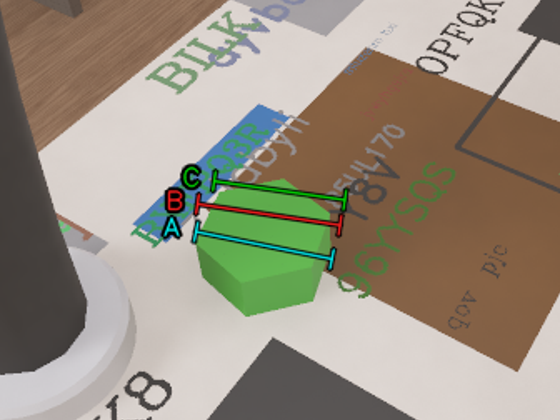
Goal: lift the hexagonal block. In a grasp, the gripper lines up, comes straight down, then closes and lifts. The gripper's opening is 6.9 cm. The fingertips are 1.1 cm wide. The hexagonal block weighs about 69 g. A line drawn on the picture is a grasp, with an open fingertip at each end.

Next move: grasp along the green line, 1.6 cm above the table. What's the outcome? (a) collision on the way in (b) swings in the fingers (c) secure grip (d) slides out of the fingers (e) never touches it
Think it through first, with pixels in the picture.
Open fingertips: [214, 181] and [344, 199]
Way in: clear.
The fingers overlap it by 1.1 cm from their tips.
They meet a corner or a slope.
That's too steep for friction to hold.
Answer: d
